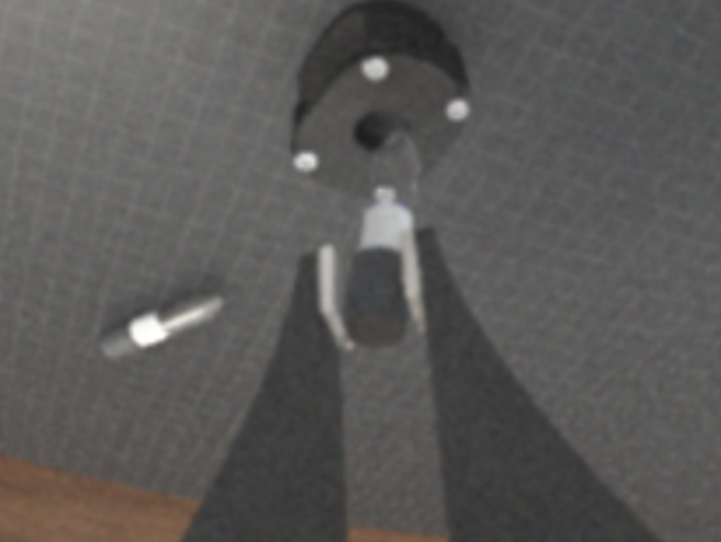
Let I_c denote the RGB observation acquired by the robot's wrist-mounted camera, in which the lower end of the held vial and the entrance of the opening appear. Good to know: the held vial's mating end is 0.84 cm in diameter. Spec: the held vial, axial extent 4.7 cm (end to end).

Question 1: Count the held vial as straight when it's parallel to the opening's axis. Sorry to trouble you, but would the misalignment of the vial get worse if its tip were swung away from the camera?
No
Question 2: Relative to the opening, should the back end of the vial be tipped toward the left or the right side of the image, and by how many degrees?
Toward the right side, 10 degrees
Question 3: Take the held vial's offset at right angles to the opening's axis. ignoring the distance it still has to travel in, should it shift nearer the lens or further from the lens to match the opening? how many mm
further from the lens, 7.2 mm
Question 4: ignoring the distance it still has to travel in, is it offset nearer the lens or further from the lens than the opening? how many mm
nearer the lens, 7.2 mm
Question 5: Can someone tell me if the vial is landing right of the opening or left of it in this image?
It's landing right of it.
